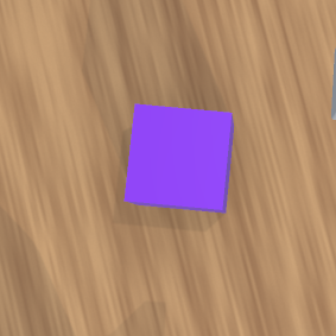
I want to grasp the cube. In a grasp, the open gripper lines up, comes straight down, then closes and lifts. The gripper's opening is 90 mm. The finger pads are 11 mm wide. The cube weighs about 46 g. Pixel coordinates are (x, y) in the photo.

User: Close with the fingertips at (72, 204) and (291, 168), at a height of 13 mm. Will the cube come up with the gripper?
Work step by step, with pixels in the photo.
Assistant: Way in: clear.
The fingers overlap it by 24 mm from their tips.
Width at the pads: 40 mm
Once gripped, the pads press on it about 5° from head-on.
Weight: about 46 g
Center of mass: (182, 161), 11 mm horizontally from the middle of where it's gripped
The pads can hold that.
Answer: Yes.
